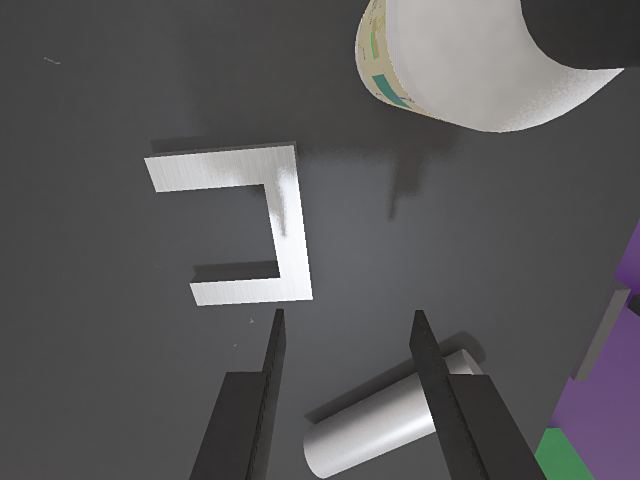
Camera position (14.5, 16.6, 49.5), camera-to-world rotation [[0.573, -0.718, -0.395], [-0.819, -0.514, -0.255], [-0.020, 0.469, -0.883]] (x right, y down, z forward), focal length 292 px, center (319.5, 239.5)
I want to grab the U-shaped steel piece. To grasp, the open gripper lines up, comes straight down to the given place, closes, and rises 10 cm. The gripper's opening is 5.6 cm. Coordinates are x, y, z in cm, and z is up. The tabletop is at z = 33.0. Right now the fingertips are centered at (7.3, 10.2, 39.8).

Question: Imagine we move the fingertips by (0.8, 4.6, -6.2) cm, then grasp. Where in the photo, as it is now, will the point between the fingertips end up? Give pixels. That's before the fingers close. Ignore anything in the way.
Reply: (286, 206)

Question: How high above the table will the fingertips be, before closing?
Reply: 0.6 cm

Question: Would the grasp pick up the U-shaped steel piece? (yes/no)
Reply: yes

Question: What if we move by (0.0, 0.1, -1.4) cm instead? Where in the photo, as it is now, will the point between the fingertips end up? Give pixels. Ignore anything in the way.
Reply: (344, 303)

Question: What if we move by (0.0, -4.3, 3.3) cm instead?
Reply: (441, 436)
